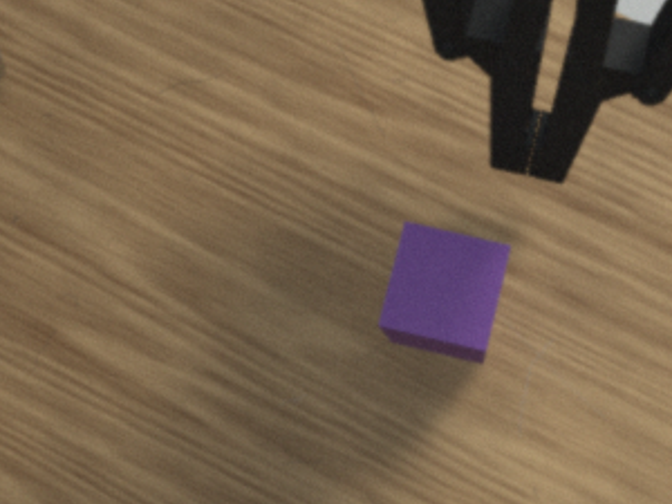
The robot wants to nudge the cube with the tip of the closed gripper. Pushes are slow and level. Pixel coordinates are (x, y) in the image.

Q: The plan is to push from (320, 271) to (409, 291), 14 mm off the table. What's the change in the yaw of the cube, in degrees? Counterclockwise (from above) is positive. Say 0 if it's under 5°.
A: 0
